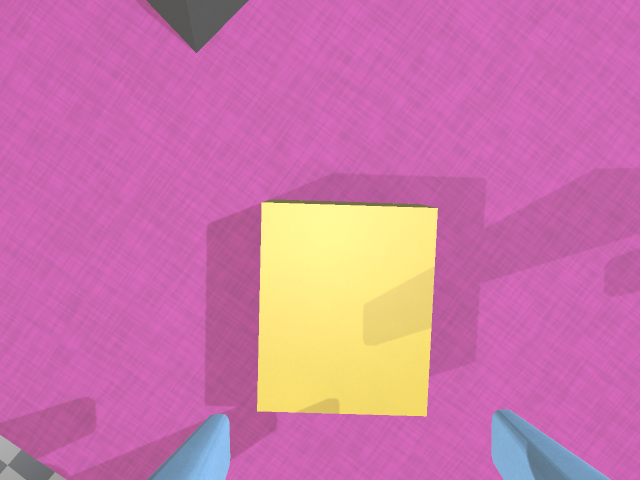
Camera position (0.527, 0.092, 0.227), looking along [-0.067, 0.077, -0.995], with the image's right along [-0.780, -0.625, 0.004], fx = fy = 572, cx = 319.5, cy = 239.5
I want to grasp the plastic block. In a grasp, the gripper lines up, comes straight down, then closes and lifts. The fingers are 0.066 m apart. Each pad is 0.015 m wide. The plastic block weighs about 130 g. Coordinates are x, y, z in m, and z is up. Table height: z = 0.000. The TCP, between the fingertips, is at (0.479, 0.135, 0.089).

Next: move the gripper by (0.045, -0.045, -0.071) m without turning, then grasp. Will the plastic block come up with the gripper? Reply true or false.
false

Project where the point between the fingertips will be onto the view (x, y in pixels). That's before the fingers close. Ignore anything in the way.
(328, 183)

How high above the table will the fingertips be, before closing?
0.018 m

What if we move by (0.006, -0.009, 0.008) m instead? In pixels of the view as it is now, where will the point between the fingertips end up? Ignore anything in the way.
(367, 409)

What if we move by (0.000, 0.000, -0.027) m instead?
(353, 396)

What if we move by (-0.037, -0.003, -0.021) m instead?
(459, 474)

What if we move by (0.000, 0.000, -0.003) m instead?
(359, 431)
